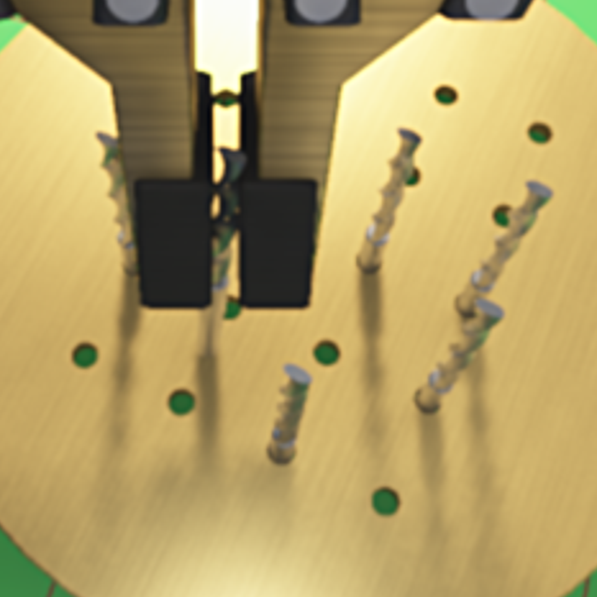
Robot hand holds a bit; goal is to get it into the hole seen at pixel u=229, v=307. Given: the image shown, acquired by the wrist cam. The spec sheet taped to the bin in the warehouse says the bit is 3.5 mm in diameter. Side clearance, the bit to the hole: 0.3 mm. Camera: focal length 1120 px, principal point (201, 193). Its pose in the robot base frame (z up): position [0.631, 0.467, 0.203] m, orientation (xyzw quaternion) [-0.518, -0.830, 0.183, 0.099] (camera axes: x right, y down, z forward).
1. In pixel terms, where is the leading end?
(207, 347)
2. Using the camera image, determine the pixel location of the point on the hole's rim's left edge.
(215, 308)
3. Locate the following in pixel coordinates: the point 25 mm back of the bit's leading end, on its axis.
(216, 277)
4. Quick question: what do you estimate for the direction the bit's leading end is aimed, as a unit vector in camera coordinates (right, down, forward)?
[-0.04, 0.47, 0.88]
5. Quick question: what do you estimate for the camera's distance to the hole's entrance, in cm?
16.8 cm
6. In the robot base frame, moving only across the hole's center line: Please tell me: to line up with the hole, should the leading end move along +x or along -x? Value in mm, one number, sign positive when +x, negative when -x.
-6.9
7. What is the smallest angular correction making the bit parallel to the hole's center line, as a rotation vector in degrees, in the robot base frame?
[1, 6, 0]
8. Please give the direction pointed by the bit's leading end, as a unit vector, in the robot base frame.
[0.10, -0.02, -1.00]
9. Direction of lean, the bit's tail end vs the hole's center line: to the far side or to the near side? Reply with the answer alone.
far side
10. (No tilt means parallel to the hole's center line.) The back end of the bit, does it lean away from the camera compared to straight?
Yes
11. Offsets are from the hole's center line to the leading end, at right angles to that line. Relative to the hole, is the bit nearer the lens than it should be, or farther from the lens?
Nearer
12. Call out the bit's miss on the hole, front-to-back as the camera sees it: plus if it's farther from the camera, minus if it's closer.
-6.0 mm
